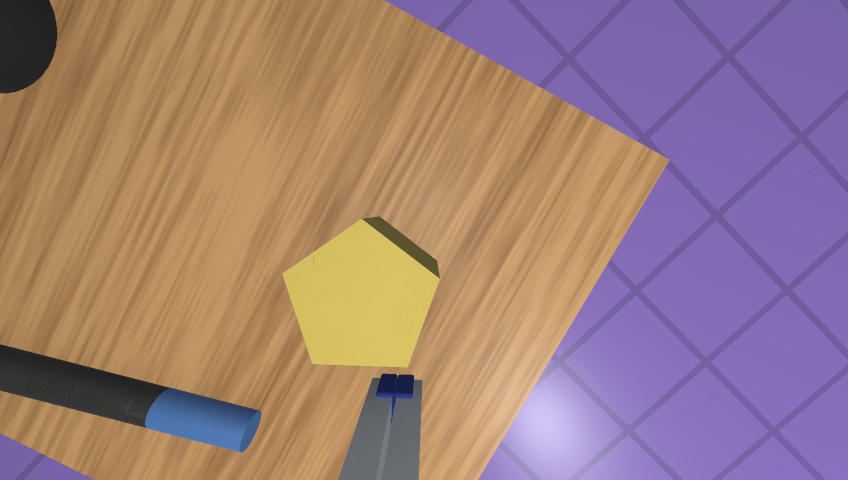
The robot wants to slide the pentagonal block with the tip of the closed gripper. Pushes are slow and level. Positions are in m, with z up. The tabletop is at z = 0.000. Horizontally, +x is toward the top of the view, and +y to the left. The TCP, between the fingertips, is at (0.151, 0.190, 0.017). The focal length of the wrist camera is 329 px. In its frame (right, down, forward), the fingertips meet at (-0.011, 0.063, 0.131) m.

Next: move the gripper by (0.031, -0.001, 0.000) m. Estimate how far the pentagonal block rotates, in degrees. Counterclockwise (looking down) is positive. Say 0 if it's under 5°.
11
